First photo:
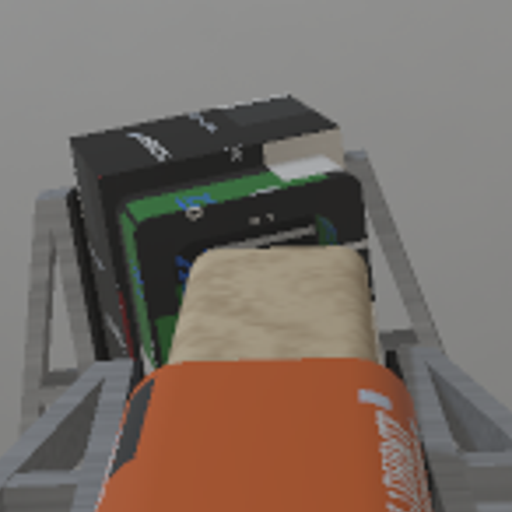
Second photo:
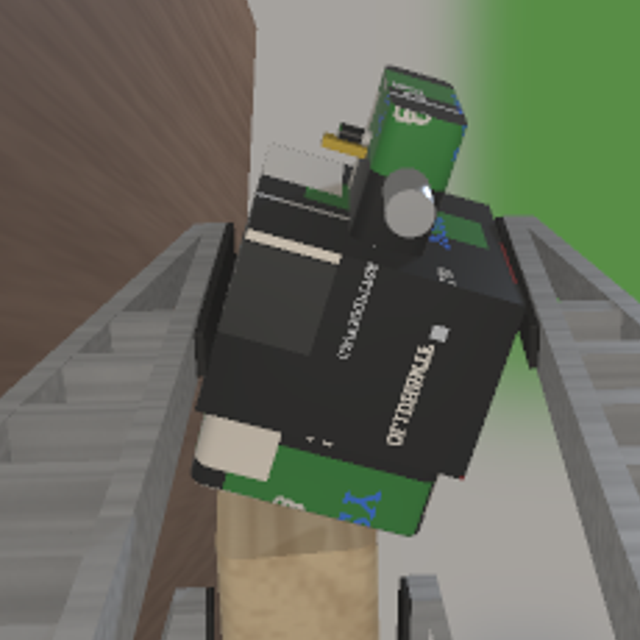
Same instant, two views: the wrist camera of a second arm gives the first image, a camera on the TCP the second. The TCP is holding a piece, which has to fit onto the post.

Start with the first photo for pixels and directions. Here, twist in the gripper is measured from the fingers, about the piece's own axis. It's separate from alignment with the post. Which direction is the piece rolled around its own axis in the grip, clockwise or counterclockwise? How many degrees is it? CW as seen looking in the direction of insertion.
0 degrees

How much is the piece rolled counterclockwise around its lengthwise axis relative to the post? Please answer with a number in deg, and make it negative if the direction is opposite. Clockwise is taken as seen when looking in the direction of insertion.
-5

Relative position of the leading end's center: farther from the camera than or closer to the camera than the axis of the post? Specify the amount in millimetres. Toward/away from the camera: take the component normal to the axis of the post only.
farther, 0.2 mm

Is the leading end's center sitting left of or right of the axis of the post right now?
left

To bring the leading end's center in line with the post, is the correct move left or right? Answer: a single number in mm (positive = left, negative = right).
-2.2

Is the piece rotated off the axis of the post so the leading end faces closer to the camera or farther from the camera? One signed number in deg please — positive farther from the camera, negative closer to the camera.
-1

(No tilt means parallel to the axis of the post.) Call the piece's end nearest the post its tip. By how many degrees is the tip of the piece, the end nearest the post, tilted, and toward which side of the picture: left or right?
18° to the right
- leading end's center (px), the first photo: (264, 307)
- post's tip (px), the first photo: (280, 331)
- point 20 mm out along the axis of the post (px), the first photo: (283, 278)
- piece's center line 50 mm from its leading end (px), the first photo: (175, 206)
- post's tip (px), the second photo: (294, 504)
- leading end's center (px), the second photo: (309, 448)
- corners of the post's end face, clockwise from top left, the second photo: (218, 466), (363, 454), (380, 547), (215, 562)
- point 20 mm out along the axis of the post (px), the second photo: (289, 375)
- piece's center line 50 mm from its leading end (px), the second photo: (419, 107)
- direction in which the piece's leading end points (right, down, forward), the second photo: [-0.29, 0.93, 0.23]
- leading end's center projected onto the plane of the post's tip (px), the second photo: (311, 502)
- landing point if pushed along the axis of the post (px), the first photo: (262, 331)

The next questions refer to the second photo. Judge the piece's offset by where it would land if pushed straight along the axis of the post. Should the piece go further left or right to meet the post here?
left

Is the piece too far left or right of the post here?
right
